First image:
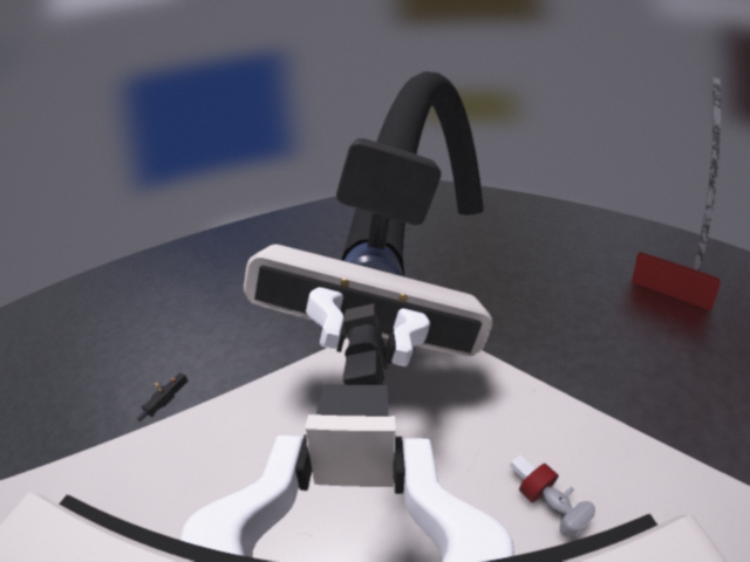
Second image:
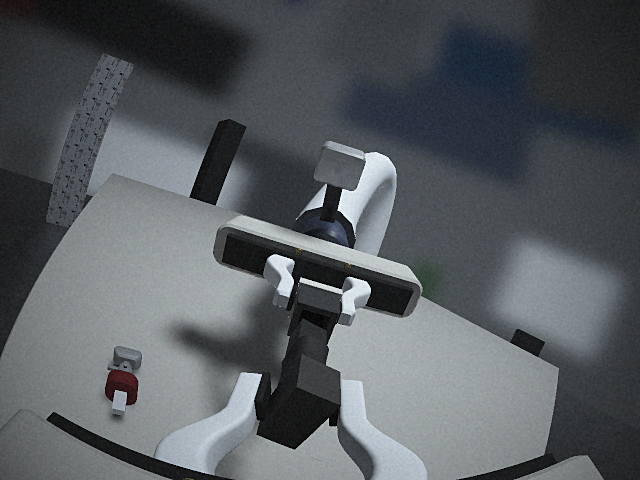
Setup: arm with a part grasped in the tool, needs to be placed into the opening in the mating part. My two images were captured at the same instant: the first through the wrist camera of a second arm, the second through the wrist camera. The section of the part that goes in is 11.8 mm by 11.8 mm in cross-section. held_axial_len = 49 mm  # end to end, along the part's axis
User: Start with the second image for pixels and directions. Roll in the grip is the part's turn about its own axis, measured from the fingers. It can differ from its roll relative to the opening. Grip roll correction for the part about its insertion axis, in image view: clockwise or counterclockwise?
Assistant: counterclockwise

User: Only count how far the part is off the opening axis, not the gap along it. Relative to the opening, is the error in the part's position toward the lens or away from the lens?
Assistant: Toward the lens

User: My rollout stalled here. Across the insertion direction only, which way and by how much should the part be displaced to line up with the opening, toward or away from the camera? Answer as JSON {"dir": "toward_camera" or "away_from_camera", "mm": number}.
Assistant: {"dir": "away_from_camera", "mm": 1.6}

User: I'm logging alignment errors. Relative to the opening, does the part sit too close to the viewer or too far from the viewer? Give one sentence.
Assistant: It sits too close to the viewer.

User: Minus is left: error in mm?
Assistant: -1.6 mm

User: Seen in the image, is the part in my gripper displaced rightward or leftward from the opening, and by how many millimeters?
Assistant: Leftward, 1.6 mm

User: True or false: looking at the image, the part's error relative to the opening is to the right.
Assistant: False

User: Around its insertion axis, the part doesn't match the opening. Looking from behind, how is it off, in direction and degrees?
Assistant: Clockwise by 13°

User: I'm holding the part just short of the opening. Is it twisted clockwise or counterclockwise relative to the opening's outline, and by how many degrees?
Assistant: Clockwise, 13 degrees.

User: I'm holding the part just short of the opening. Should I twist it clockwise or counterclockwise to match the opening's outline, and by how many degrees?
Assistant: Counterclockwise, 13 degrees.
